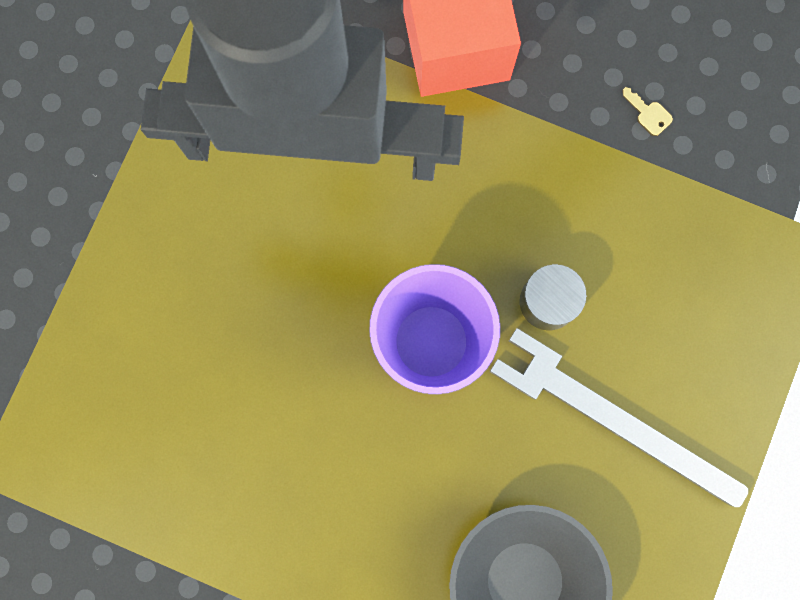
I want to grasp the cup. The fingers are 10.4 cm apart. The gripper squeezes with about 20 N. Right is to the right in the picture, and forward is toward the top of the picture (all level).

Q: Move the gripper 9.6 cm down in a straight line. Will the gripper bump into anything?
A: No.
